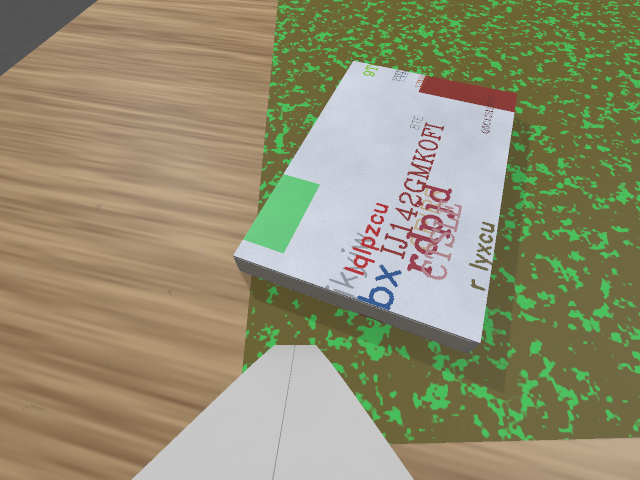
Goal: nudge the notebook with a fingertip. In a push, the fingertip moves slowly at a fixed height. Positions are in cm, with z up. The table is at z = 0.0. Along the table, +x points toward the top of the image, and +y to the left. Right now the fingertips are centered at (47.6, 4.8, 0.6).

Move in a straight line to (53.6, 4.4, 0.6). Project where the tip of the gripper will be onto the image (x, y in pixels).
(309, 207)

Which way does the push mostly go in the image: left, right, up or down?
up

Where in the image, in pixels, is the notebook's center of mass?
(396, 170)

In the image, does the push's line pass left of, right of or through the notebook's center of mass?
Left of it

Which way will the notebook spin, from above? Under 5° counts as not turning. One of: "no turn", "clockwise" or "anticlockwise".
clockwise

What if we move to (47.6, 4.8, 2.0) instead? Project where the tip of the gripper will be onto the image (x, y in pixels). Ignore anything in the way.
(292, 338)
